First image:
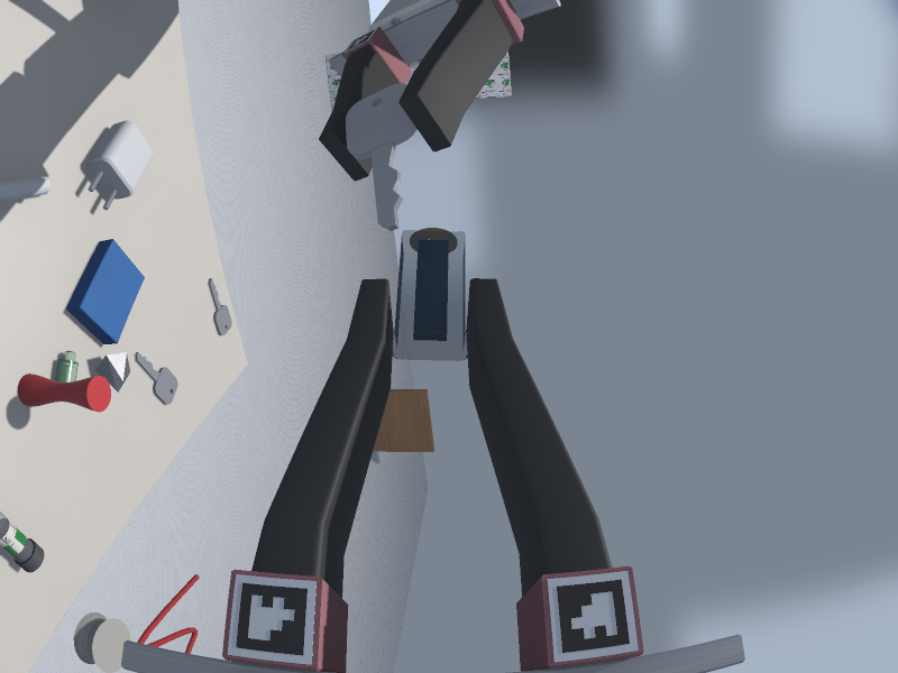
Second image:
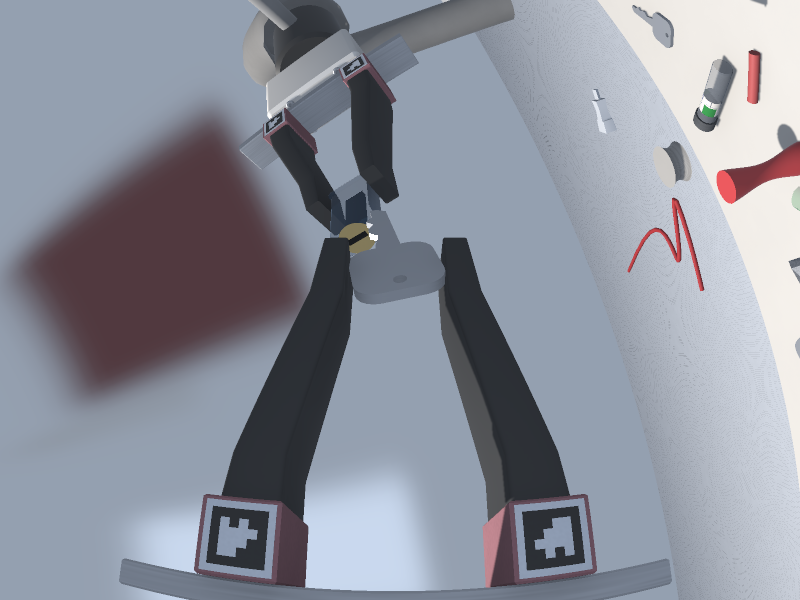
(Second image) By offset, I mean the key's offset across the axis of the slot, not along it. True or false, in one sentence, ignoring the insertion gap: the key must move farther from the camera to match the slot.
True, it must move farther from the camera.

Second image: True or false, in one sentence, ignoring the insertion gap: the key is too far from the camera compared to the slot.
False, it is not too far from the camera.

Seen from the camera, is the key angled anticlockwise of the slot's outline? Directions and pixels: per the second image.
No

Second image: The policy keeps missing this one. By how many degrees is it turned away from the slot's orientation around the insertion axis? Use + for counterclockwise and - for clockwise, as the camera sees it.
-26°

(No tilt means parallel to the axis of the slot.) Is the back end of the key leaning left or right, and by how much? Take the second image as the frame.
Right, 5°

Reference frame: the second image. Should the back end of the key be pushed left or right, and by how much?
Left, 5°

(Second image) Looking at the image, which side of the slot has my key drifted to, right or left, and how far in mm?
Right, 7.0 mm

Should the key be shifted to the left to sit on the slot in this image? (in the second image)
Yes

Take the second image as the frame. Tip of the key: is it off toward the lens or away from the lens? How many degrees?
Away from the lens, 10°

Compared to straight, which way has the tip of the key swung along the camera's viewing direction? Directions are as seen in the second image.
Away from the camera

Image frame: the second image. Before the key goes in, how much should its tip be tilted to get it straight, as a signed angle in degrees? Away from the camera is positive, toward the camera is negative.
-10°

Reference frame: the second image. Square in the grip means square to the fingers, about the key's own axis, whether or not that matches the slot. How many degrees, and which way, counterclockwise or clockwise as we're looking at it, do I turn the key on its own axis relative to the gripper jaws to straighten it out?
7 degrees clockwise

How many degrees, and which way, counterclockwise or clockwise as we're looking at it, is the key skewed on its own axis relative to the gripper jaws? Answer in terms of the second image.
7 degrees counterclockwise
